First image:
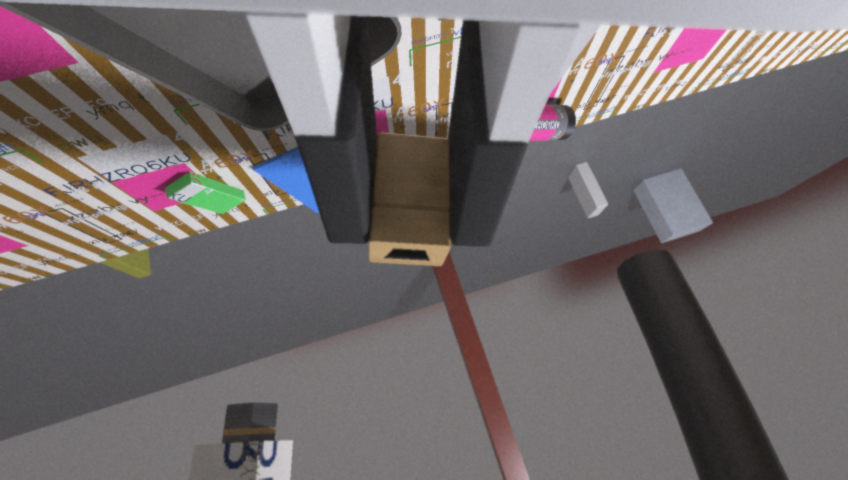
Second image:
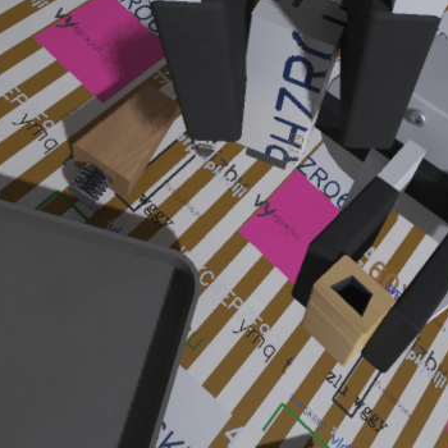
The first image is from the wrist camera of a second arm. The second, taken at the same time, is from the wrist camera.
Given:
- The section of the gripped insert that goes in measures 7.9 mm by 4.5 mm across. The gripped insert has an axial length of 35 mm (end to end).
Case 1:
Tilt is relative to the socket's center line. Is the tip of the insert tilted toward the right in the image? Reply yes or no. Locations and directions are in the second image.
no

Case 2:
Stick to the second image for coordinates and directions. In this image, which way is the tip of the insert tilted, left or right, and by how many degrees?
Left, 4.1 degrees

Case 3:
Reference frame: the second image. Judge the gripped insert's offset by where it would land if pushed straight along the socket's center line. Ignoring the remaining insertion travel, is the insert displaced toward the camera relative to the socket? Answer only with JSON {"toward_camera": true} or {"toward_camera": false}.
{"toward_camera": false}

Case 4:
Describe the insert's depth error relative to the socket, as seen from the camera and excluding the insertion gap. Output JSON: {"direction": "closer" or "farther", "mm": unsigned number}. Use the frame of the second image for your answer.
{"direction": "farther", "mm": 9.8}

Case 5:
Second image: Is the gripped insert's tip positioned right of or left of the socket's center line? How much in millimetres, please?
left, 23.5 mm

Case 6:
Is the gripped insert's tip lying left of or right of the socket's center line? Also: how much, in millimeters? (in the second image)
left, 23.5 mm

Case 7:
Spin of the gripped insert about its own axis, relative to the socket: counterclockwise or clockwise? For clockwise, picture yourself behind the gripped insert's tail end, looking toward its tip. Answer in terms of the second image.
counterclockwise

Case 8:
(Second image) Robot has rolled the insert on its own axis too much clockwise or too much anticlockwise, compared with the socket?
anticlockwise
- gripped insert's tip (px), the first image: (249, 404)
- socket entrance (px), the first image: (408, 254)
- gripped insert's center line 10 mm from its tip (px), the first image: (241, 472)
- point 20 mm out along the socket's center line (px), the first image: (404, 363)
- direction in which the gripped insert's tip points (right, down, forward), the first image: [-0.05, -0.91, 0.42]
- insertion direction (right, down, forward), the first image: [0.02, -0.92, 0.39]
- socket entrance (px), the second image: (354, 293)
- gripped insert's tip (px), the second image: (269, 153)
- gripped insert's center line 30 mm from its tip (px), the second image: (297, 35)
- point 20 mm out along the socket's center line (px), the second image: (374, 250)
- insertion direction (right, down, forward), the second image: [-0.13, 0.61, 0.79]
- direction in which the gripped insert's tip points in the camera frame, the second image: [-0.20, 0.59, 0.78]
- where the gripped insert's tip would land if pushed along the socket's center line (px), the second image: (261, 223)
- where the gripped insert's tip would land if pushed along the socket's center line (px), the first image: (274, 252)

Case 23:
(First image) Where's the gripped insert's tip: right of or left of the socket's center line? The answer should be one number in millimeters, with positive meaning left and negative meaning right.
+24.9

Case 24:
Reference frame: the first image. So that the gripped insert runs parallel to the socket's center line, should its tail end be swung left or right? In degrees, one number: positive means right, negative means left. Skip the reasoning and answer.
-3.2
